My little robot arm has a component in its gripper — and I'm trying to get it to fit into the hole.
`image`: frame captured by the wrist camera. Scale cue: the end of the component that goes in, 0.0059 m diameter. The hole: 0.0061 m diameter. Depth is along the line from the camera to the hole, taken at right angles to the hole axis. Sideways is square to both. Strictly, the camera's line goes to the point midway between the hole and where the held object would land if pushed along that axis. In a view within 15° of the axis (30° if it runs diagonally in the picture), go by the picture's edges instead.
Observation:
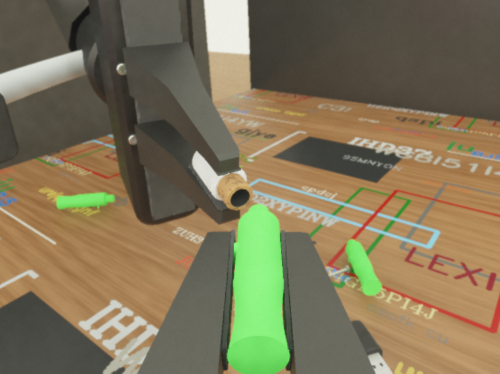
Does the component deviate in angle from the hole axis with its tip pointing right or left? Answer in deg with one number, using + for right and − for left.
+22
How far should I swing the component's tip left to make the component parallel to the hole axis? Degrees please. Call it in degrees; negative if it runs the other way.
+22
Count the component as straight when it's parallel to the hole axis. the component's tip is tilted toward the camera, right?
no
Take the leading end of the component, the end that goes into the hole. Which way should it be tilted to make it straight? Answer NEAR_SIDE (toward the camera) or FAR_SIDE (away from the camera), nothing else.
NEAR_SIDE
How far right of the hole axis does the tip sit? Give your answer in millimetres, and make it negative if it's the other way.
+1.5
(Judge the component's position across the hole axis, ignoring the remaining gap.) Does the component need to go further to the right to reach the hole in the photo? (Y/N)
N
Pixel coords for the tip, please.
(258, 212)
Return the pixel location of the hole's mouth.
(240, 198)
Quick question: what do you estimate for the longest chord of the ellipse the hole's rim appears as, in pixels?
21
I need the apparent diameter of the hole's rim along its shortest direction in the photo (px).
15
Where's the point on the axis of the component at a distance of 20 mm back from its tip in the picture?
(258, 262)
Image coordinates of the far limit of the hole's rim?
(245, 204)
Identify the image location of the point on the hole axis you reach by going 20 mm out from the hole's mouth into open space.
(272, 238)
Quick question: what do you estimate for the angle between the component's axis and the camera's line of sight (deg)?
35
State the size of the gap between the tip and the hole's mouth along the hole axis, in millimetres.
10.0
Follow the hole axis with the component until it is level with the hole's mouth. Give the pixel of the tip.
(243, 194)
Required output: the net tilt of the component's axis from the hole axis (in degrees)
27
